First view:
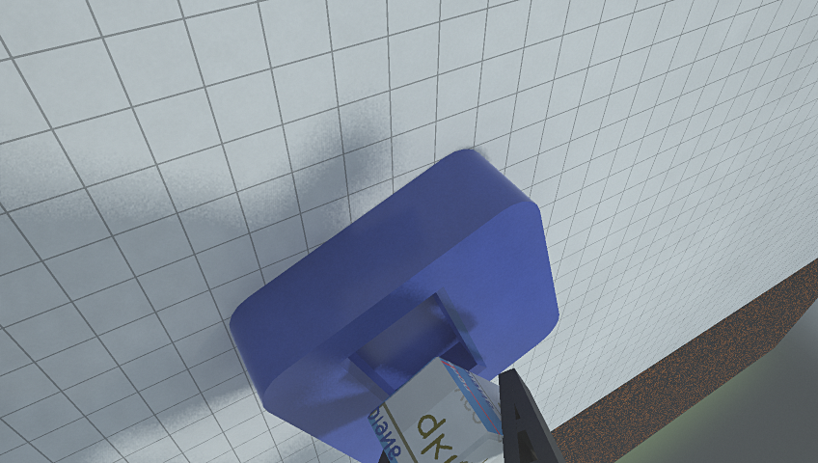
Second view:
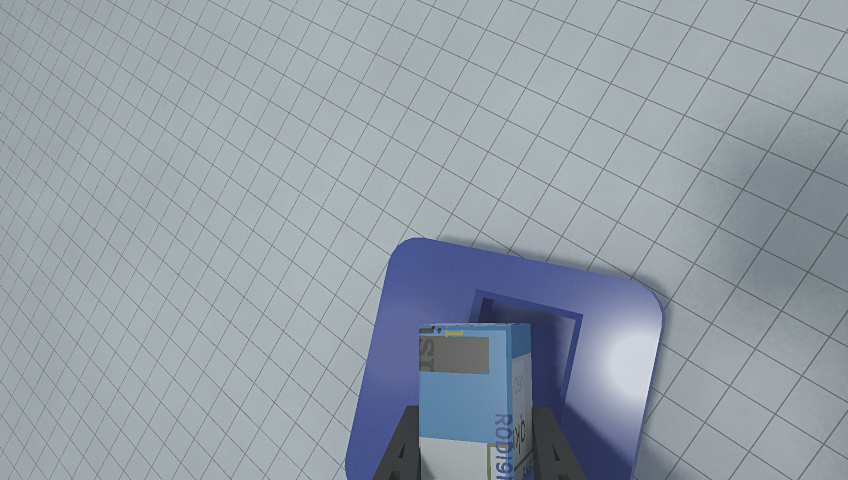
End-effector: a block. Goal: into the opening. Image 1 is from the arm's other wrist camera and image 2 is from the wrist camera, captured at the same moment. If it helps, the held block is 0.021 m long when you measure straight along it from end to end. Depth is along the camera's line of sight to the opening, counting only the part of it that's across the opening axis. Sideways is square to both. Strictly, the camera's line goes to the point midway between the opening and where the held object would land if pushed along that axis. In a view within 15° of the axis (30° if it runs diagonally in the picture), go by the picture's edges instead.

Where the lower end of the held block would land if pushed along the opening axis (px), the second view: (504, 412)
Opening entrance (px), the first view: (424, 366)
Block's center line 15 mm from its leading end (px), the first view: (478, 450)

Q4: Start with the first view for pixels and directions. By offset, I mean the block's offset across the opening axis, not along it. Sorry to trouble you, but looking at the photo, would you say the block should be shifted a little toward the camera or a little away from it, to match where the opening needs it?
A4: away

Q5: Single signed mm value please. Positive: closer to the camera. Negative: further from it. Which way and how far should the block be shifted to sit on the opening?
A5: -2.2

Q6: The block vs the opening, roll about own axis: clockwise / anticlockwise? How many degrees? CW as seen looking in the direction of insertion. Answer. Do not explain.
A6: Anticlockwise, 14°

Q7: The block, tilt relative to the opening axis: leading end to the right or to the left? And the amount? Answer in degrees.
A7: Right, 2°
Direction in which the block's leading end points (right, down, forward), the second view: [0.39, 0.11, 0.92]
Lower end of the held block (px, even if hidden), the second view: (490, 420)
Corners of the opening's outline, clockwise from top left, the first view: (349, 361), (438, 295), (481, 369), (413, 420)
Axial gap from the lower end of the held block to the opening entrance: 12.4 mm

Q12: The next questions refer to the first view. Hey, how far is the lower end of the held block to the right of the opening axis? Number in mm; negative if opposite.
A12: -0.5
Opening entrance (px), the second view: (505, 404)
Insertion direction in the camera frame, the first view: [-0.51, -0.61, 0.60]
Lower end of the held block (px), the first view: (446, 400)
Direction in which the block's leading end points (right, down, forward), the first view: [-0.48, -0.63, 0.61]

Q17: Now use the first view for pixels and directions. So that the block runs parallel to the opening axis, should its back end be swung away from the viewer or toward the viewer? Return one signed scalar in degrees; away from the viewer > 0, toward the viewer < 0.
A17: 0
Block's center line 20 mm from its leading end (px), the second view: (465, 437)
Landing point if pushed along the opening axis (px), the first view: (421, 364)
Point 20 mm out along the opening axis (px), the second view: (480, 416)
